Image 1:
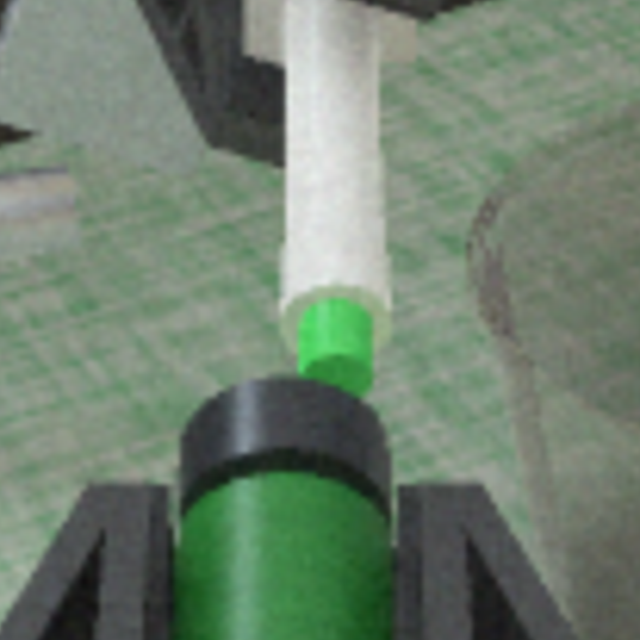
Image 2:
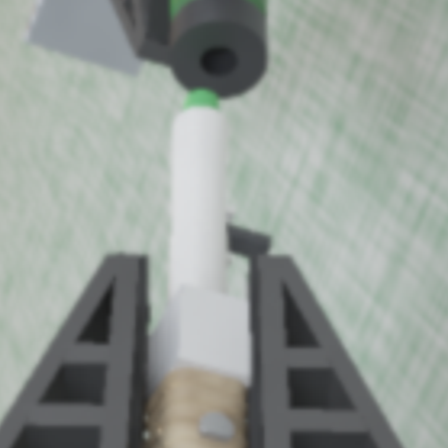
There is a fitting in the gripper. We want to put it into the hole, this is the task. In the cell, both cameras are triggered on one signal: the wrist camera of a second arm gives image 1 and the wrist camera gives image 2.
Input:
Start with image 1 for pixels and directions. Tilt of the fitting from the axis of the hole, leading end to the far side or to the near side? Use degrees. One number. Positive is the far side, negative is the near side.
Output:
0

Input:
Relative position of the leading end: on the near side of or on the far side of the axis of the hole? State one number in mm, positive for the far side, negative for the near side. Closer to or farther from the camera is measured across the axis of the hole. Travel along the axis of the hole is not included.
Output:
-0.9

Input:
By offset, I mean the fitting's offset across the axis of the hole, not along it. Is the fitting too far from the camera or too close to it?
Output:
Too close to the camera, by 0.9 mm.

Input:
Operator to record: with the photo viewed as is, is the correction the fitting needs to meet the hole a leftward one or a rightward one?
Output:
Leftward

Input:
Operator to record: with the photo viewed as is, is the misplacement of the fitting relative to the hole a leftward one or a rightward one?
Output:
Rightward
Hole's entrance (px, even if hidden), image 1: (284, 451)
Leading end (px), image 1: (336, 379)
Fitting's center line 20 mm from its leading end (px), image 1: (333, 164)
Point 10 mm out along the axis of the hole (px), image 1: (284, 334)
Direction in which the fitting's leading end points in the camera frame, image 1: [-0.05, 0.76, -0.64]
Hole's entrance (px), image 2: (218, 61)
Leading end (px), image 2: (201, 103)
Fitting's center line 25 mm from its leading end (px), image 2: (198, 251)
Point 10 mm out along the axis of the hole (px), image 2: (218, 114)
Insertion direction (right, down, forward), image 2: [0.05, -0.77, 0.64]
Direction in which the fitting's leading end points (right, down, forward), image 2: [0.05, -0.77, 0.64]
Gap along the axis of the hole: 5.0 mm
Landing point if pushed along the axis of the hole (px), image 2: (201, 77)
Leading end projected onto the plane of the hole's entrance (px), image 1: (337, 439)
